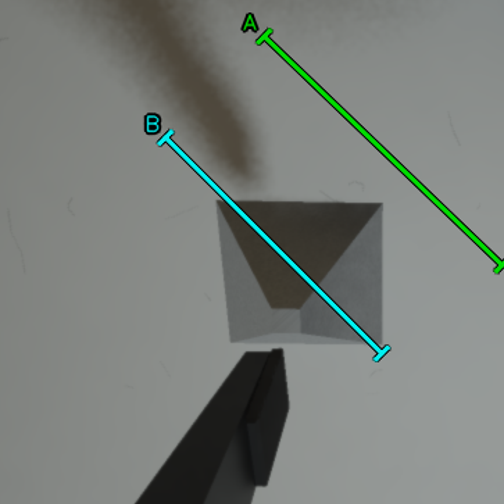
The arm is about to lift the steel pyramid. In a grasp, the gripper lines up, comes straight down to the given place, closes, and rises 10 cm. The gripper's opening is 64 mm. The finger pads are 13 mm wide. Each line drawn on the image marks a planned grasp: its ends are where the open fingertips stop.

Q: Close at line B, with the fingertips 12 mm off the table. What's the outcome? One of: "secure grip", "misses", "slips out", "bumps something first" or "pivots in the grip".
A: slips out
